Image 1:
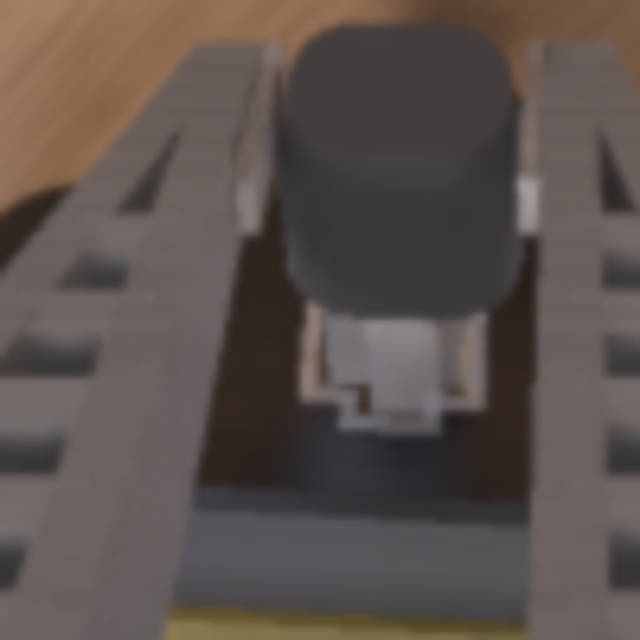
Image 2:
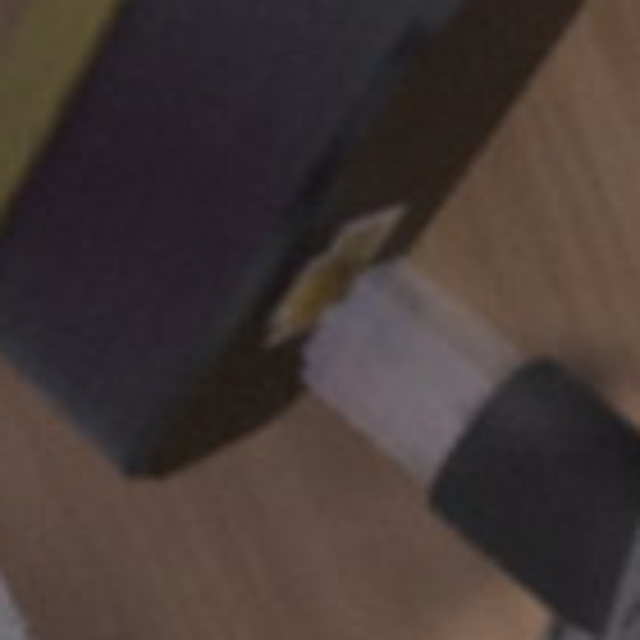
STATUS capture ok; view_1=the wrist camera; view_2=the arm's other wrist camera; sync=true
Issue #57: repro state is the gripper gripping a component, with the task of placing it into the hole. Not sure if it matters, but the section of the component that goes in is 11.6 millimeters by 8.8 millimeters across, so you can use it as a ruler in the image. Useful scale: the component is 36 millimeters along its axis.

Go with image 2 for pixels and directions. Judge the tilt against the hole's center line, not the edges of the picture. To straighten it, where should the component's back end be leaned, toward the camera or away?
It should be leaned away from the camera.
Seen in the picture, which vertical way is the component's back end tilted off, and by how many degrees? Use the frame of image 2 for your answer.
Up, 3°
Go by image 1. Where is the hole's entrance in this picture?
(394, 352)
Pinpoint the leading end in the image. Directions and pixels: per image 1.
(408, 348)
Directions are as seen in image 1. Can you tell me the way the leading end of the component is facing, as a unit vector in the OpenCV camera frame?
[-0.05, 0.60, 0.80]
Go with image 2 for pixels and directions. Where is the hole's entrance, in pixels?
(335, 275)
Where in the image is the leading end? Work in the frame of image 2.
(350, 316)
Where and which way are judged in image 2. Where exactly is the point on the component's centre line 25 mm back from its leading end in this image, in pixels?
(577, 505)
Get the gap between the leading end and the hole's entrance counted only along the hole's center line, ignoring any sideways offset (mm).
3.5 mm
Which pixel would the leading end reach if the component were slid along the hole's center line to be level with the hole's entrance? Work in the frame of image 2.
(320, 287)
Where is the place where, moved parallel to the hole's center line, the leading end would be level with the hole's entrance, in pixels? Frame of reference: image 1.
(405, 370)
